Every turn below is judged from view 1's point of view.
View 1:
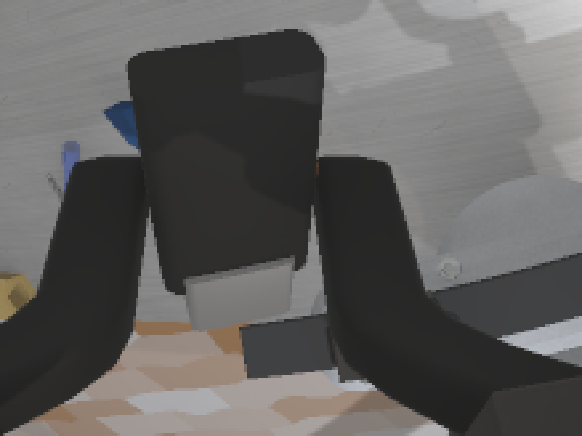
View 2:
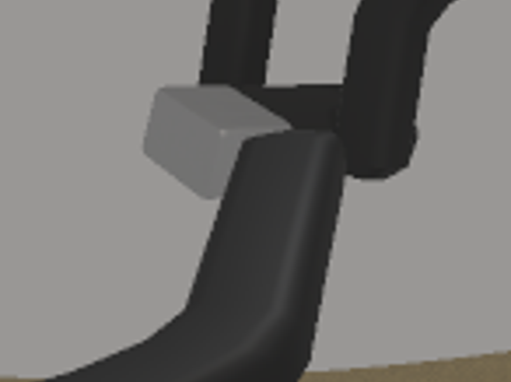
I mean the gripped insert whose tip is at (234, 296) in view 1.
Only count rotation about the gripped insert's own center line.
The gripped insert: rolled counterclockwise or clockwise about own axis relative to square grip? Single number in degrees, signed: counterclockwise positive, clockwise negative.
+14
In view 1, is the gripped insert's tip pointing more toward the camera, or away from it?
Away
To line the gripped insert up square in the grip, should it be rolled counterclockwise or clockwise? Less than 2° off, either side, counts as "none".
Clockwise
